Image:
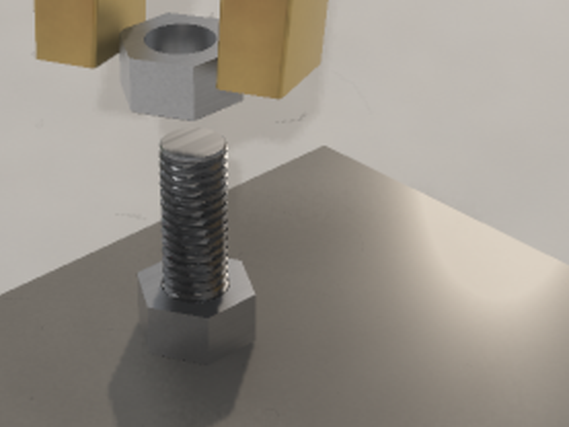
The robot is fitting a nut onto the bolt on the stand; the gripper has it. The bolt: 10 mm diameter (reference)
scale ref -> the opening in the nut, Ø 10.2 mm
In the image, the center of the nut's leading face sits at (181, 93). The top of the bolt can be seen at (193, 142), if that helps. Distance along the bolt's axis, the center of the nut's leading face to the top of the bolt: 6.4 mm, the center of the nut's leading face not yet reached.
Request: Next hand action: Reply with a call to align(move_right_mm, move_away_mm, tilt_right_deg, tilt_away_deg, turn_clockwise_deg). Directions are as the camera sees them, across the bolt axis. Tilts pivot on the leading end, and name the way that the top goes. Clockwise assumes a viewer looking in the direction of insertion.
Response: align(1.5, -3.1, 0, 0, 0)
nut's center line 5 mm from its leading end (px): (180, 61)
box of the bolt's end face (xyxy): [159, 126, 226, 158]
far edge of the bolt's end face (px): (192, 126)
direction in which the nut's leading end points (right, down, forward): [0.03, 0.90, 0.43]
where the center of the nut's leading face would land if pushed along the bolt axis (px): (182, 132)
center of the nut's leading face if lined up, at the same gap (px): (192, 102)
